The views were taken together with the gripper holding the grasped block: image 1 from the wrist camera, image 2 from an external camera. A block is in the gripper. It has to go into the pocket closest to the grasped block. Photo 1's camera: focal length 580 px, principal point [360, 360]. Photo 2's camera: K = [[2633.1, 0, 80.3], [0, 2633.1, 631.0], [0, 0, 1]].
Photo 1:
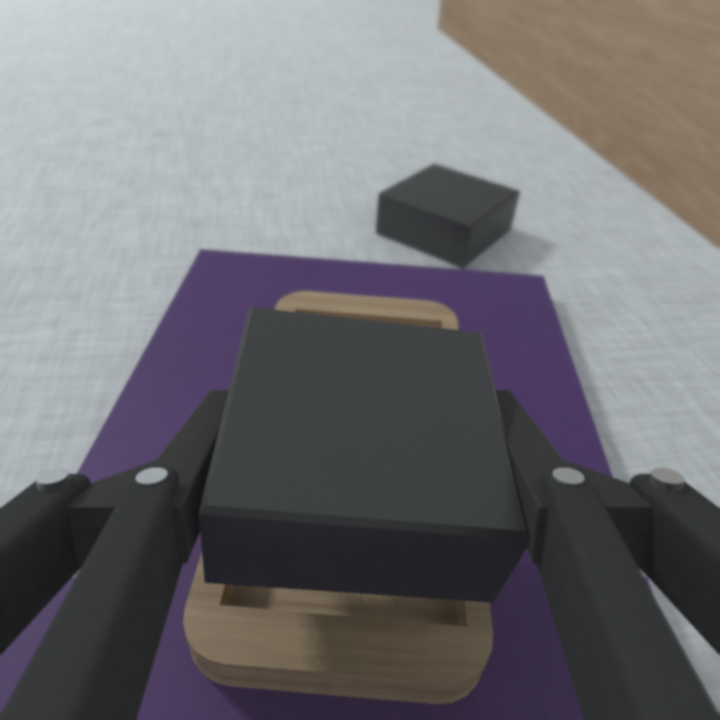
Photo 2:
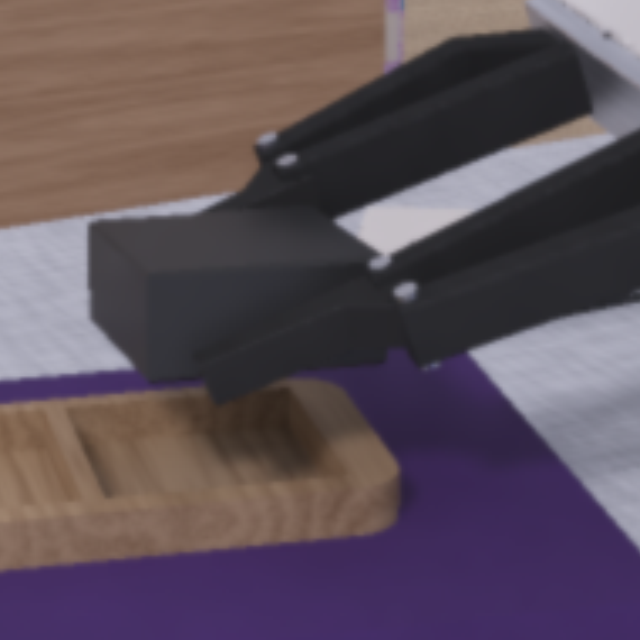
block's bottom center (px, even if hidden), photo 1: [353, 477]
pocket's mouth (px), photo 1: [351, 511]
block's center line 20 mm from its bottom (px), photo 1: [366, 413]
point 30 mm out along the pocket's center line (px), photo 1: [358, 426]
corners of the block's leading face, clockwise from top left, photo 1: [251, 384], [453, 404], [485, 599], [211, 580]
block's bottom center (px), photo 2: [233, 343]
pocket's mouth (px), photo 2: [201, 440]
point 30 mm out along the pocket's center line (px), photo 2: [200, 308]
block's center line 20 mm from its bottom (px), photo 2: [233, 251]
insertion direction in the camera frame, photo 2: [0.03, 0.89, 0.45]
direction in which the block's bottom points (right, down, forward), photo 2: [0.02, 0.93, 0.37]
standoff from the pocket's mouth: 21.7 mm
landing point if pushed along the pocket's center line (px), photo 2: [233, 437]
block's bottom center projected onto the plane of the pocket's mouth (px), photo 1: [348, 536]
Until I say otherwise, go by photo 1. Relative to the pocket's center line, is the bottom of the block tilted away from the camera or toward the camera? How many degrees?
away, 1.4°
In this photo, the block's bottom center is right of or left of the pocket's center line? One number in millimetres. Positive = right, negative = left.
-0.3
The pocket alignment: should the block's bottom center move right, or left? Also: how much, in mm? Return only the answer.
right, 0.3 mm
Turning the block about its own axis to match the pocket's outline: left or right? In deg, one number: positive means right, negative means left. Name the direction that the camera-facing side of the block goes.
-3.5
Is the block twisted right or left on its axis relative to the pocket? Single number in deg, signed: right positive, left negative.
3.5
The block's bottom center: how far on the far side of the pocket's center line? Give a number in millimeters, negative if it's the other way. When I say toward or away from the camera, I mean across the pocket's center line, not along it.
-7.0
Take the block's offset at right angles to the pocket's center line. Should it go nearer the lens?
No
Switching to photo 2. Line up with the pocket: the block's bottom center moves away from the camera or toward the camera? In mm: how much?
toward, 1.3 mm
